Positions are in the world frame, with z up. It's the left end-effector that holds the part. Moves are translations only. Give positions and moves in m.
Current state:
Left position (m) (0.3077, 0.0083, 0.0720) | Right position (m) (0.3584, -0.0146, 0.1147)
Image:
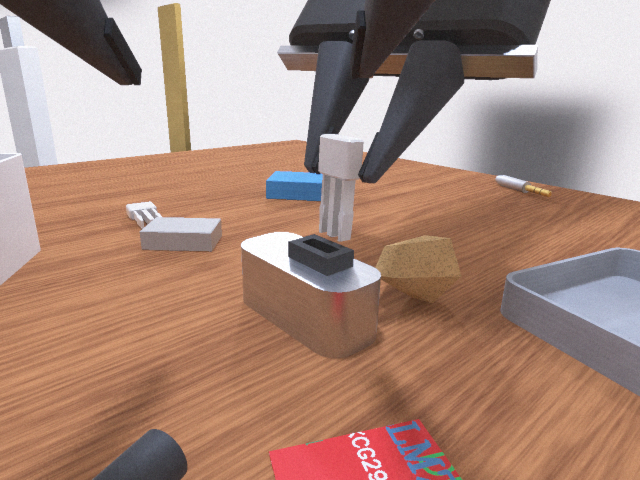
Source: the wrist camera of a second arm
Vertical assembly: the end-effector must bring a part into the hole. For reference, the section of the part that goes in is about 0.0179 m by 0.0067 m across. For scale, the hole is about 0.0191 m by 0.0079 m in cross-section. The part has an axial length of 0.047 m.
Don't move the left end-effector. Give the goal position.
(0.3077, 0.0083, 0.0720)
